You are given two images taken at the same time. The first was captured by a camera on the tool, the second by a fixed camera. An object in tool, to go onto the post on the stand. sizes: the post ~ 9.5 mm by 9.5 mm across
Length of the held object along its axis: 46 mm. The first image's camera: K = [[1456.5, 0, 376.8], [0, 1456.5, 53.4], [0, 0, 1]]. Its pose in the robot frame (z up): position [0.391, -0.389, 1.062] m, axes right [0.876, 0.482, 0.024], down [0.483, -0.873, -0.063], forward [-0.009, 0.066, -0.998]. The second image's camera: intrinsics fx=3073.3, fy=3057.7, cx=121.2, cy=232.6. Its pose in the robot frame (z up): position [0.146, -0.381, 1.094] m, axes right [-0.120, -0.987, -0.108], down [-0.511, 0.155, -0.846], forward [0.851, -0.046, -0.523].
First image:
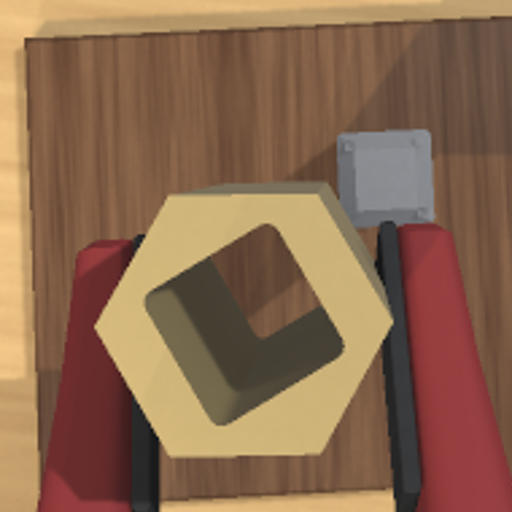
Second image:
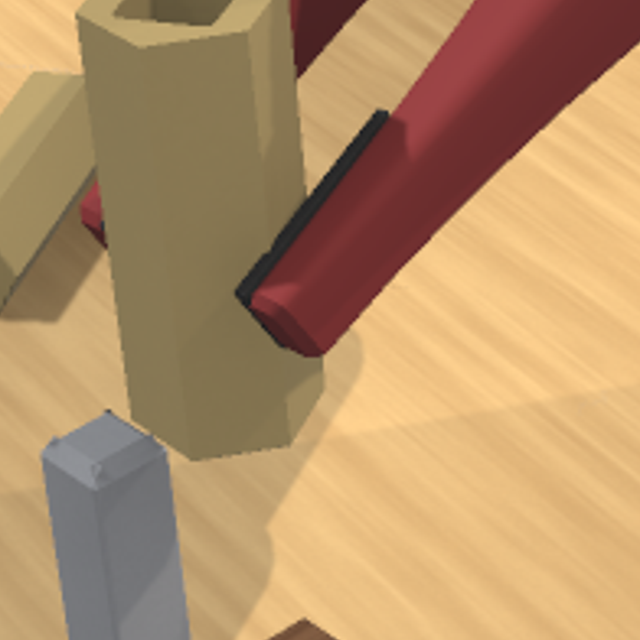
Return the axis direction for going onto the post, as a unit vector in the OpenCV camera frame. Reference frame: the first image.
[-0.02, 0.06, 1.00]

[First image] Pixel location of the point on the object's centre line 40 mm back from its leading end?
(250, 315)

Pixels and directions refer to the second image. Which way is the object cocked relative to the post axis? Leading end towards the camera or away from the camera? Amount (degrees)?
0 degrees

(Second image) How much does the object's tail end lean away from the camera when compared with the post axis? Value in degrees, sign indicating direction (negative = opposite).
0

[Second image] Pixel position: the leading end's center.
(228, 406)

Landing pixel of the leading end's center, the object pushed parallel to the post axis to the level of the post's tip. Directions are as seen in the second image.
(233, 446)

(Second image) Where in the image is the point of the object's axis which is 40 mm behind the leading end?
(187, 50)

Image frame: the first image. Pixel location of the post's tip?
(386, 179)

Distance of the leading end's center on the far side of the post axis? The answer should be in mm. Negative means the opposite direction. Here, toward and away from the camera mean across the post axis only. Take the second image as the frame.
-4

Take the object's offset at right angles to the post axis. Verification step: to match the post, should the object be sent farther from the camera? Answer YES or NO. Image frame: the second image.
YES

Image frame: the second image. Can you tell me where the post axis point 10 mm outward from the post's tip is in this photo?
(90, 354)

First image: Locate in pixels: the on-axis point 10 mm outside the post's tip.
(389, 181)

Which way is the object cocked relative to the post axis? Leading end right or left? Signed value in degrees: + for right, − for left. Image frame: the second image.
0

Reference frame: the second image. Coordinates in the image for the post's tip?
(101, 437)

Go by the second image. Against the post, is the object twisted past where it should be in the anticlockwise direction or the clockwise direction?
anticlockwise

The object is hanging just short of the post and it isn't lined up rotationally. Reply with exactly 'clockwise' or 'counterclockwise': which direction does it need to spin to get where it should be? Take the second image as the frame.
clockwise

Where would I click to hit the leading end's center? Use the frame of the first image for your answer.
(278, 269)

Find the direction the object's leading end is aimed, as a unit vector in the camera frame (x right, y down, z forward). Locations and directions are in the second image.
[0.11, 0.84, 0.53]

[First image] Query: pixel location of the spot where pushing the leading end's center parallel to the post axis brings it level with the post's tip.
(280, 265)

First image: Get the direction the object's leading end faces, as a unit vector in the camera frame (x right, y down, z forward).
[-0.02, 0.07, 1.00]
